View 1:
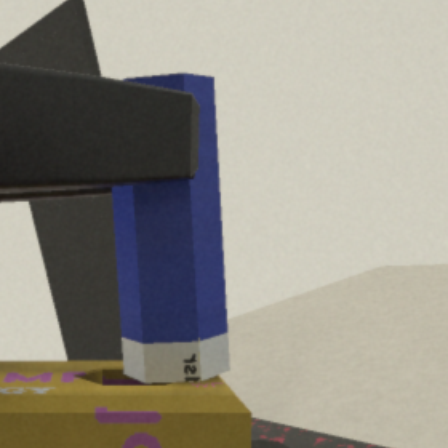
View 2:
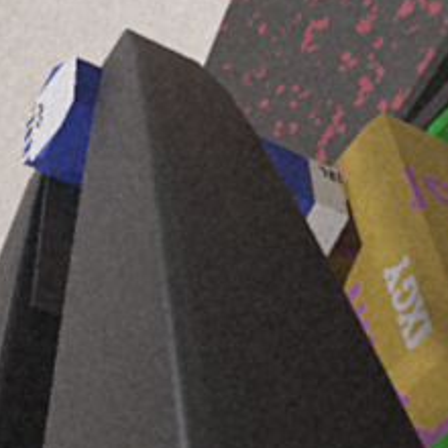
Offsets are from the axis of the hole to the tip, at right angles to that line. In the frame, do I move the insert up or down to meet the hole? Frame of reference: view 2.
down
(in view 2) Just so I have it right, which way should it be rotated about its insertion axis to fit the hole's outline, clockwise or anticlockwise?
Anticlockwise
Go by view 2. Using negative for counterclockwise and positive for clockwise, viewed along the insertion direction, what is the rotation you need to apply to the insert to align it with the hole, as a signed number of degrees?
-10°
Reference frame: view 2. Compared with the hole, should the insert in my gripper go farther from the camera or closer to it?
It should go closer to the camera.
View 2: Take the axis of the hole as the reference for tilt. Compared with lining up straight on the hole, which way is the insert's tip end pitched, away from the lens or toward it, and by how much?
Away from the lens, 4°
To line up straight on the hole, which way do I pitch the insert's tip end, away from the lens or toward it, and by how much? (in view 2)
Toward the lens, 4°
